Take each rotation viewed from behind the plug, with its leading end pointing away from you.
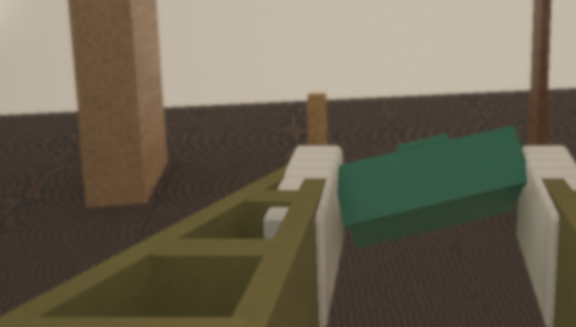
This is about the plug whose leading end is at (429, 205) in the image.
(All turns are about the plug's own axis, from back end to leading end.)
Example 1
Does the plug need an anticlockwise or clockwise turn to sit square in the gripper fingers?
clockwise
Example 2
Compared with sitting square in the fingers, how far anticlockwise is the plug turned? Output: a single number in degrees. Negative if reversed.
+13
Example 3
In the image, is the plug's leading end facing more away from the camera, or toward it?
away
